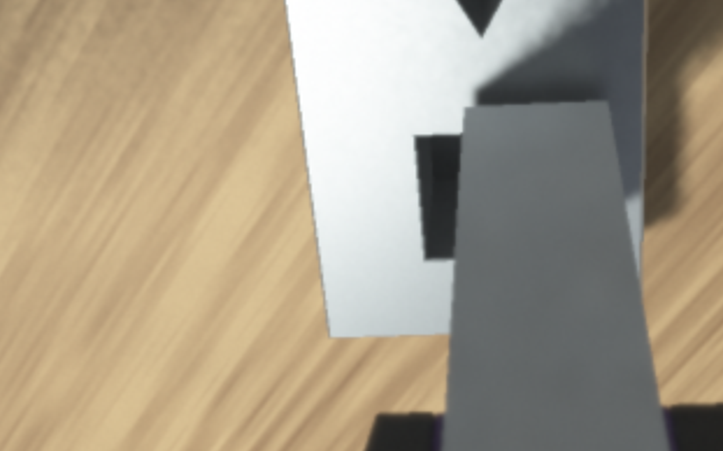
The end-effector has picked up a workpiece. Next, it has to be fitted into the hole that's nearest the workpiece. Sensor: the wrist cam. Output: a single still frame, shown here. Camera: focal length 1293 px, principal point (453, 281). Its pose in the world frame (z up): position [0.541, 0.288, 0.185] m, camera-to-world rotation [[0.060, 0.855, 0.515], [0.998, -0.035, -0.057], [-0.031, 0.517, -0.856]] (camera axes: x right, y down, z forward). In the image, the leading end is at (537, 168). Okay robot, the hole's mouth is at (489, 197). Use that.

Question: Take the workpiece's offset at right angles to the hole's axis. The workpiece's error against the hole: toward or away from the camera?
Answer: Toward
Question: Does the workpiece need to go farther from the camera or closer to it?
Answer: Farther from the camera, by 5.9 mm.
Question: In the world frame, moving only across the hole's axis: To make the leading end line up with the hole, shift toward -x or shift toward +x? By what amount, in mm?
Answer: +x, 5.8 mm
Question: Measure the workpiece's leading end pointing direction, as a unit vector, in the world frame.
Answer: [0.00, 0.00, -1.00]
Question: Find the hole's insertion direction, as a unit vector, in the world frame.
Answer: [0.00, 0.00, -1.00]
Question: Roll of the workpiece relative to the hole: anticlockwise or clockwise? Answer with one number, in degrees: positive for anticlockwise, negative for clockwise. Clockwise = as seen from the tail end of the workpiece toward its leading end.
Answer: 0
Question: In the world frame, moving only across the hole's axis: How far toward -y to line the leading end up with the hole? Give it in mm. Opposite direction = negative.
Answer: 6.6
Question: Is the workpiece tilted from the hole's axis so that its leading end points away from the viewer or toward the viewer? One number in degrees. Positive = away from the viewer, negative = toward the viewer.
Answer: 0
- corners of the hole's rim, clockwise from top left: (415, 137), (557, 131), (560, 254), (425, 259)
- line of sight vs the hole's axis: 27°
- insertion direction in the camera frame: [0.03, -0.52, 0.86]
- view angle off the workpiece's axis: 26°
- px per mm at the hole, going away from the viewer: 6.5
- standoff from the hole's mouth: 3.4 mm
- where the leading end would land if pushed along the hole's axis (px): (536, 157)
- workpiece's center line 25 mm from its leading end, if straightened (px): (542, 263)
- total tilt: 0°
